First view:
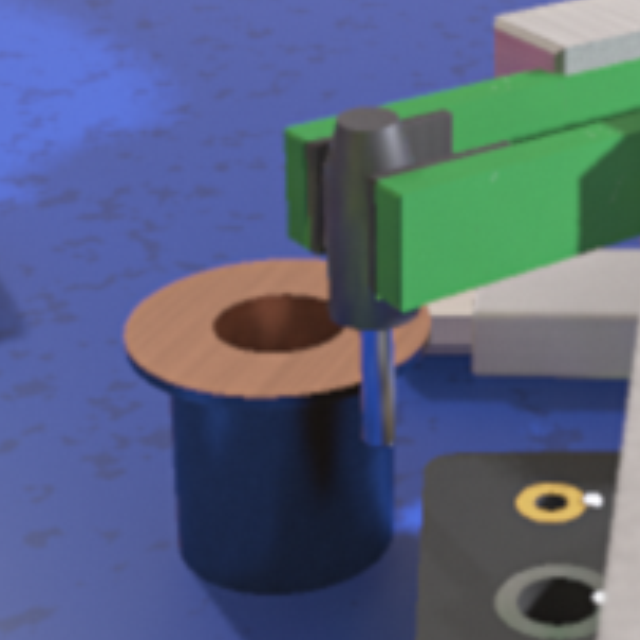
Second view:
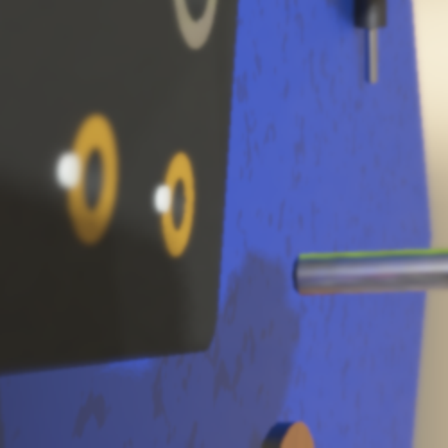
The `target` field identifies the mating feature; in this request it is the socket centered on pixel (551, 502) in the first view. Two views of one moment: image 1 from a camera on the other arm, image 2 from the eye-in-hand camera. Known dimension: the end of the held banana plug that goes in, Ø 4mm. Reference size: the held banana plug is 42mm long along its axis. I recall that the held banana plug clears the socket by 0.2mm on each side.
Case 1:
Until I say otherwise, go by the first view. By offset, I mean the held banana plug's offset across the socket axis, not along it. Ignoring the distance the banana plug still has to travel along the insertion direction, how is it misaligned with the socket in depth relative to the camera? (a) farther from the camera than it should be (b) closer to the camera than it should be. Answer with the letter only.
a
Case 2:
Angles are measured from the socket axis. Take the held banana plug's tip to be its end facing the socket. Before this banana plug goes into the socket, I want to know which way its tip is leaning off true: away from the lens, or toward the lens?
Away from the lens
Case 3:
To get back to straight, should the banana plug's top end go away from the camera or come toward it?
Away
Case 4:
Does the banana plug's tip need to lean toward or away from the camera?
It needs to lean toward the camera.
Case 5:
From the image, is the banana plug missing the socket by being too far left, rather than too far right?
Yes
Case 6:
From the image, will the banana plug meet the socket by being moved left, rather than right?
No
